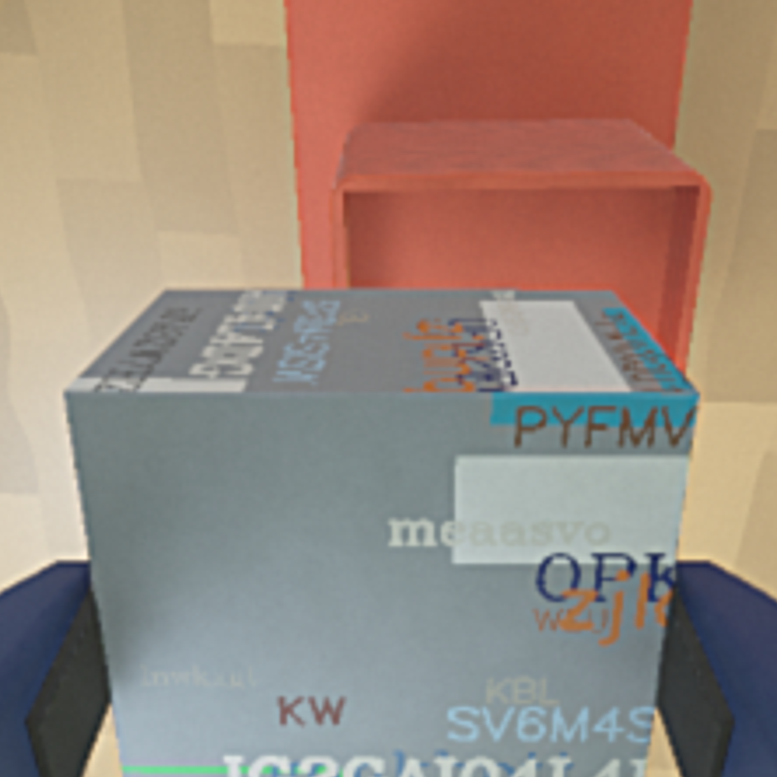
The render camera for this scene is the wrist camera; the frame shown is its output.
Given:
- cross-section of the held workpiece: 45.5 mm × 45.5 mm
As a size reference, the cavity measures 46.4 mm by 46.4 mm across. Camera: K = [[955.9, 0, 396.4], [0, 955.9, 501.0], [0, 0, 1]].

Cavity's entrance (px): (512, 356)
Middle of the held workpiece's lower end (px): (388, 490)
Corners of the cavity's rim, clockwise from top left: (342, 191), (700, 185), (656, 496), (355, 499)
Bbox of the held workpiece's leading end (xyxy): [166, 288, 610, 660]
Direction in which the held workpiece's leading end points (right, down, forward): [0.01, -0.43, 0.91]
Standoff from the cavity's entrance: 34.0 mm
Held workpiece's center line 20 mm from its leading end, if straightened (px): (387, 595)
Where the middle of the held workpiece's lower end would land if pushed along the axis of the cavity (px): (390, 372)
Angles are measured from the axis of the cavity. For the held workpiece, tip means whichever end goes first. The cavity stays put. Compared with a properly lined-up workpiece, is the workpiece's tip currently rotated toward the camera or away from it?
The tip is rotated 5° away from the camera.
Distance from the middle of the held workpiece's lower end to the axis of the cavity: 17.5 mm
